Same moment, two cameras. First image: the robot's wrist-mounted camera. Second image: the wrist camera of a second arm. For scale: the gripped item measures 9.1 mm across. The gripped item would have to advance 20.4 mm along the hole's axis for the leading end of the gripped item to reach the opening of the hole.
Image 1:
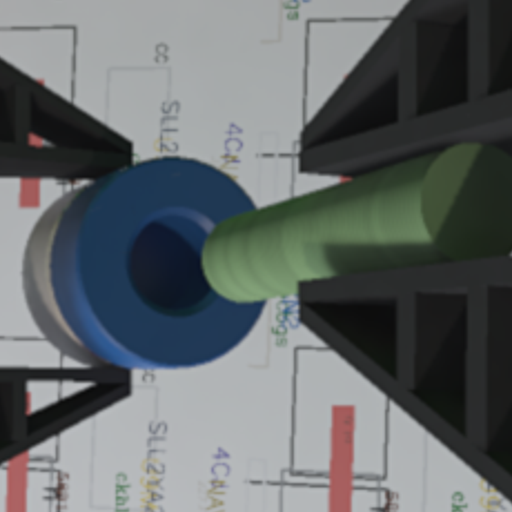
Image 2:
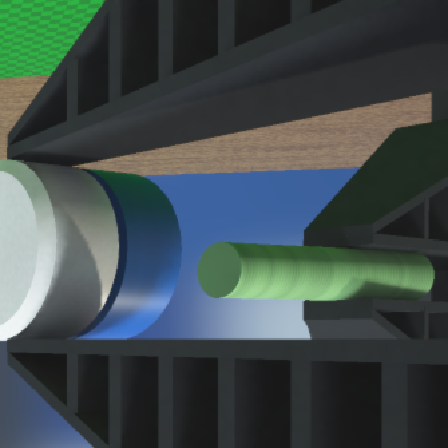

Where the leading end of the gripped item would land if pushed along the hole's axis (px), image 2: (123, 265)
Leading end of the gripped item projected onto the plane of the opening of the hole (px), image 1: (168, 272)
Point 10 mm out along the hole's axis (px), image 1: (212, 254)
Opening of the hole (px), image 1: (177, 261)
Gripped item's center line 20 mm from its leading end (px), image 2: (308, 273)
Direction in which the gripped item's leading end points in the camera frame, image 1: [-0.22, 0.03, 0.97]
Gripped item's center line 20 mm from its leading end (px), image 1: (326, 239)
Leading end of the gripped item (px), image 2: (218, 270)
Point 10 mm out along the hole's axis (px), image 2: (165, 259)

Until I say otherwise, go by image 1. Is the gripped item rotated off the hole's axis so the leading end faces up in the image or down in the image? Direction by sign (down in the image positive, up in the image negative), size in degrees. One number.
+0.9

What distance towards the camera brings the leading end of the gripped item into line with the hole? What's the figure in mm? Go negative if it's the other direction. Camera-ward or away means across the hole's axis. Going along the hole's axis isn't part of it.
-1

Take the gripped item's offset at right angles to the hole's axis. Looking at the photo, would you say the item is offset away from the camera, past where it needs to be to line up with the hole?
No
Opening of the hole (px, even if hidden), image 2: (117, 257)
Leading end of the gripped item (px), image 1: (243, 258)

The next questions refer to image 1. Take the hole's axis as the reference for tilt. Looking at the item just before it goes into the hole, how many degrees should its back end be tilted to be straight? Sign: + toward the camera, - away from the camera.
-3.5°

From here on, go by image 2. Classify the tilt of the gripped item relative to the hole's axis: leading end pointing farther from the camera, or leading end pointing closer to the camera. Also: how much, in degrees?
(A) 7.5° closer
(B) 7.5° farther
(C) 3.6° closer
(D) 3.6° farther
D

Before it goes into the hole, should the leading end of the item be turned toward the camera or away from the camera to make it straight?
toward
